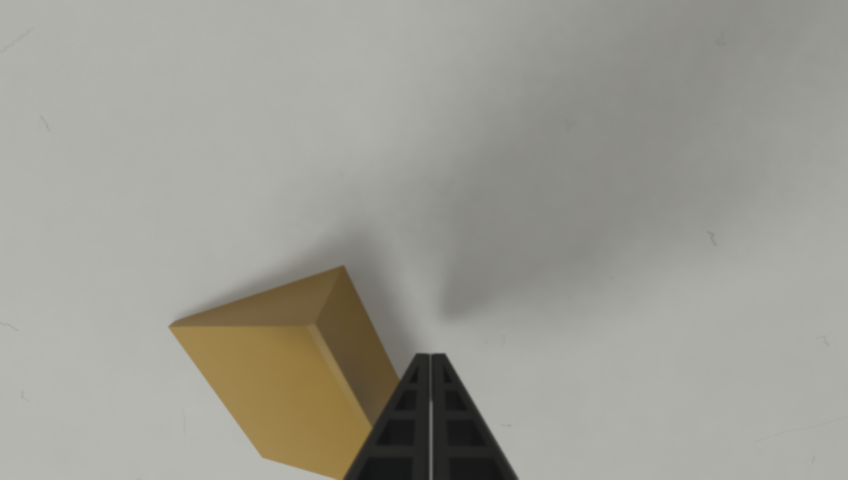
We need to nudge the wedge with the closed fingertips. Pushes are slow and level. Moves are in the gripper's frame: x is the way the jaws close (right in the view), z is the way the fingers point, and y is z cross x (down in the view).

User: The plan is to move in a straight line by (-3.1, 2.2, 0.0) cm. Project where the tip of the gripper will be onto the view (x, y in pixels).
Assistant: (322, 431)

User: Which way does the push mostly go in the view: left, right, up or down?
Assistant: left

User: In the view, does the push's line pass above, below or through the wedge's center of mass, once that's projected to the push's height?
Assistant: Below it

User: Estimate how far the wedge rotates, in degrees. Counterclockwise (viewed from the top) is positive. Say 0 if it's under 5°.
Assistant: -25

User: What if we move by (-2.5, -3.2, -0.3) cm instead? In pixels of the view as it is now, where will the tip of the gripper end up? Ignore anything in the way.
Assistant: (315, 261)

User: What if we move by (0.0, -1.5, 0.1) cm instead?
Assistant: (430, 315)
